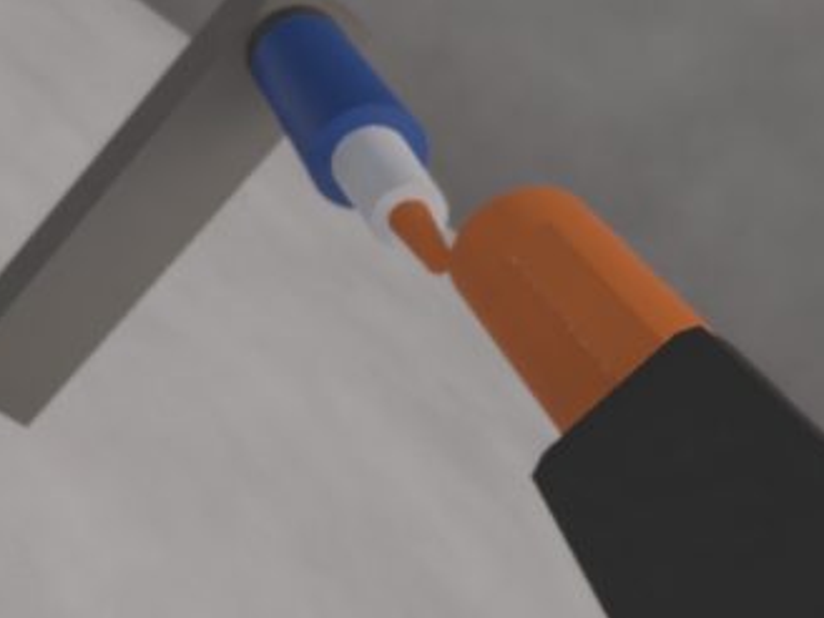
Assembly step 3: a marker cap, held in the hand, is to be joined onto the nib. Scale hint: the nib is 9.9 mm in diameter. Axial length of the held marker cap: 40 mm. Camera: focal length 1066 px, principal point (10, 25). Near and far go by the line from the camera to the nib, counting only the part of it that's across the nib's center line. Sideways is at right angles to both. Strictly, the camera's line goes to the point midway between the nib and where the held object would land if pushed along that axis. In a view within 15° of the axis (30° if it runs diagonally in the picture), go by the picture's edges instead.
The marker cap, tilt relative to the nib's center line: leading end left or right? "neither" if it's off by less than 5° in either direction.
neither
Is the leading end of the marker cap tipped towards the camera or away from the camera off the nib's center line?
towards
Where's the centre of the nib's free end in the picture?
(440, 263)
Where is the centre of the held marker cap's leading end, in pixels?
(519, 249)
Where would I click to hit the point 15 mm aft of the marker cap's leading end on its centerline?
(604, 348)
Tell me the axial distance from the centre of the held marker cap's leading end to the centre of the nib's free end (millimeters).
4 mm
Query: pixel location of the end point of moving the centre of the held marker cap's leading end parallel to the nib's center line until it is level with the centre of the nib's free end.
(501, 227)
